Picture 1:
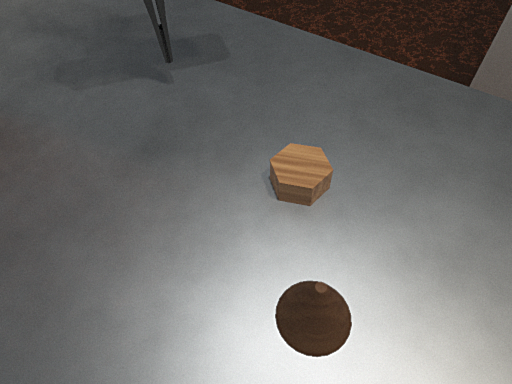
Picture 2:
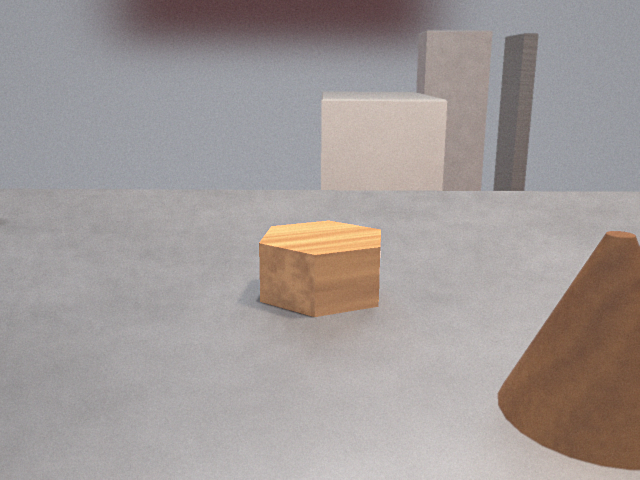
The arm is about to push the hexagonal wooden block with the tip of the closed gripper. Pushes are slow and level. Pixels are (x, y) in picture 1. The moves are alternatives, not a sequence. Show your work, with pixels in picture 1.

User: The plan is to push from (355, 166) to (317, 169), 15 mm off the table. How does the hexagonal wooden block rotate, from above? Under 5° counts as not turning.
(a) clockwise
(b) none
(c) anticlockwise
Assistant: Center of mass: (300, 174)
The line of the push goes through the center of mass.
That leaves almost no lever to turn it.
Answer: b

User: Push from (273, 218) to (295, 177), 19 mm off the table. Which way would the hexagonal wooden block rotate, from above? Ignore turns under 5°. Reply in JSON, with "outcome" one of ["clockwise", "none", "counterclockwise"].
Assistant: Center of mass: (300, 174)
The line of the push goes through the center of mass.
That leaves almost no lever to turn it.
Answer: {"outcome": "none"}

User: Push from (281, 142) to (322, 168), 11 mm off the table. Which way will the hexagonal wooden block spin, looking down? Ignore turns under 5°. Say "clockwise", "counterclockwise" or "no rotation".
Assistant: Center of mass: (300, 174)
Looking along the push, its line passes 18 mm left of the center of mass.
Pushing on the left turns it clockwise.
Answer: clockwise

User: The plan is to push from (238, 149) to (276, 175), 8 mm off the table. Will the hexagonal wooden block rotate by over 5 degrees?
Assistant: Center of mass: (300, 174)
Looking along the push, its line passes 12 mm right of the center of mass.
Pushing on the right turns it counterclockwise.
Answer: Yes

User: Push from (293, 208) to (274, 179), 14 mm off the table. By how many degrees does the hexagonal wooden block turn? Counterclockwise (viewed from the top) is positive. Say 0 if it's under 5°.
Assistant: Center of mass: (300, 174)
Looking along the push, its line passes 23 mm left of the center of mass.
Pushing on the left turns it clockwise.
Answer: -33

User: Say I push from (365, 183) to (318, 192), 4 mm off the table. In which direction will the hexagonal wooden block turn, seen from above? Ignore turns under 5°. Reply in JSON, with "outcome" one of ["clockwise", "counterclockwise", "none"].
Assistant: Center of mass: (300, 174)
Looking along the push, its line passes 17 mm left of the center of mass.
Pushing on the left turns it clockwise.
Answer: {"outcome": "clockwise"}

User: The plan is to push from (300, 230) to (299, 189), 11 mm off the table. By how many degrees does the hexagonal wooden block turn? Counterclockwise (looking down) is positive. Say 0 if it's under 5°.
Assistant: Center of mass: (300, 174)
Looking along the push, its line passes 1 mm left of the center of mass.
That leaves almost no lever to turn it.
Answer: 0

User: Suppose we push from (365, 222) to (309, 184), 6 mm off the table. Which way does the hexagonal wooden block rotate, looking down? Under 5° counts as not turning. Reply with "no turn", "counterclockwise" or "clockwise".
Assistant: Center of mass: (300, 174)
The line of the push goes through the center of mass.
That leaves almost no lever to turn it.
Answer: no turn
